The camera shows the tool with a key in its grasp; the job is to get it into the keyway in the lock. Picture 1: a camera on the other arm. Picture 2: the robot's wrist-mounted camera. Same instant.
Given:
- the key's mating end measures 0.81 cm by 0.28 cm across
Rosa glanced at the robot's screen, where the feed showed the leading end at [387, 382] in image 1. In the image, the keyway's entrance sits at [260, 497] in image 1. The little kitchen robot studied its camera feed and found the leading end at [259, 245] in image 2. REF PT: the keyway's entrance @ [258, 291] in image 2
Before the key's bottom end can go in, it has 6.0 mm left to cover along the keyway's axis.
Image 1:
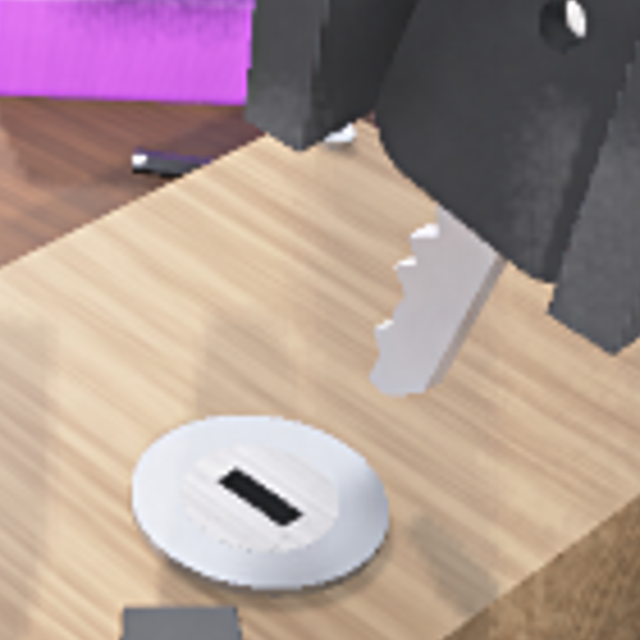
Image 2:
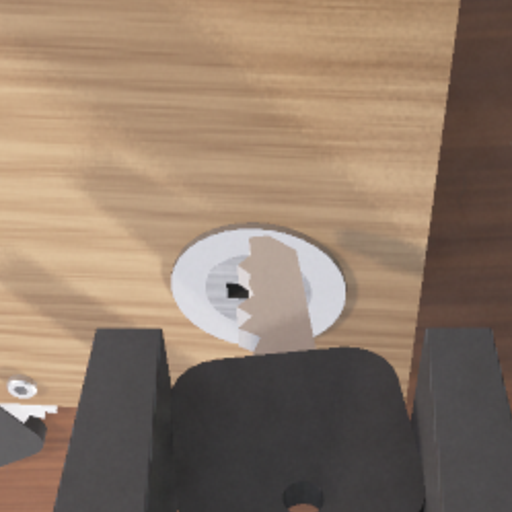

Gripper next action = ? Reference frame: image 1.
Swing the key's tail end 11° left and 3° away from the camera, pivoting on its leading end. Shift the key 9.1 mm left and 11.9 mm towards the camera. Then push it straight in.
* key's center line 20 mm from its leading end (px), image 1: [477, 209]
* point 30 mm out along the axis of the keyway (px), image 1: [311, 209]
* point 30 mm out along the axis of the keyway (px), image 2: [238, 484]
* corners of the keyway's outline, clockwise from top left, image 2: [226, 282], [289, 285], [289, 300], [227, 297]
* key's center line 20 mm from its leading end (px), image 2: [279, 369]
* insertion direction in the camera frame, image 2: [0.06, -0.79, 0.61]
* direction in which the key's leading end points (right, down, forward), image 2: [-0.13, -0.74, 0.66]
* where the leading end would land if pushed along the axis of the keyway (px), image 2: [262, 209]
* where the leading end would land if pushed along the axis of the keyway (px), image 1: [375, 433]
